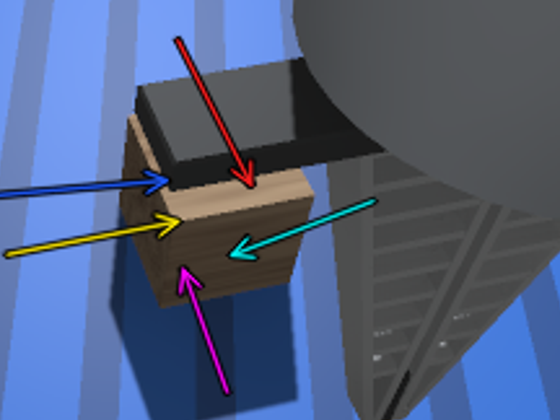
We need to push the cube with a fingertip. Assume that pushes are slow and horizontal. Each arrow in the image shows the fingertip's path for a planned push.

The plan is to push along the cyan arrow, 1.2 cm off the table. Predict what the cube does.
It slides, and turns clockwise by about 45° (seen from above).
